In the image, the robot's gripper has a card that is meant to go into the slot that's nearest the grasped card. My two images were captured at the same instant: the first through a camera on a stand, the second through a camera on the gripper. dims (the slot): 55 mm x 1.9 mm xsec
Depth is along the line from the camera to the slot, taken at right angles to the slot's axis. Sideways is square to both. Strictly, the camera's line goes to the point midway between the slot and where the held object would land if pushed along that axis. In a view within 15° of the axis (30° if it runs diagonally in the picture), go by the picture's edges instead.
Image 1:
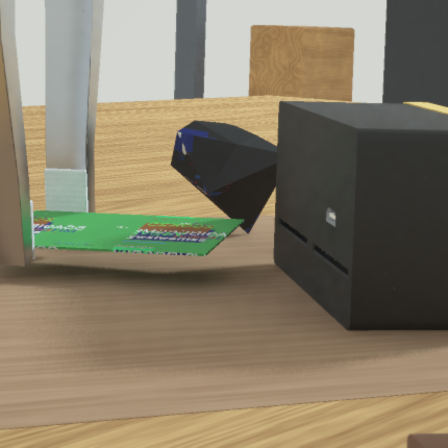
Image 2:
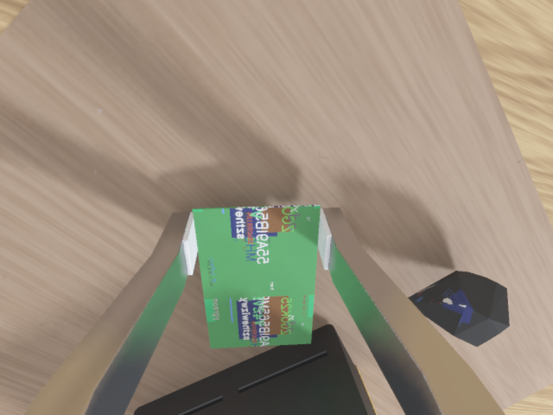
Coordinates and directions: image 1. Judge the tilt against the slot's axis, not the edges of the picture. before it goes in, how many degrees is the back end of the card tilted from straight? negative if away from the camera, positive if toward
-24°
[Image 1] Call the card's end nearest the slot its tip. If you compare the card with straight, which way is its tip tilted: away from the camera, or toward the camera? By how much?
Toward the camera, 24 degrees
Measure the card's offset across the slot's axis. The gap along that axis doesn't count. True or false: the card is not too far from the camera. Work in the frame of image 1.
True
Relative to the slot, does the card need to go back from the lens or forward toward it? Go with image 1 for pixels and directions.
Back from the lens, 0.9 mm.
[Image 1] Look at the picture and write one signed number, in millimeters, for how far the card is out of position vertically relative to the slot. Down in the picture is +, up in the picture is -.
+2.3 mm
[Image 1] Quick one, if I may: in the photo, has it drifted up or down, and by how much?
Down, 2.3 mm
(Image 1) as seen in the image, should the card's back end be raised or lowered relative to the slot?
it should be lowered.
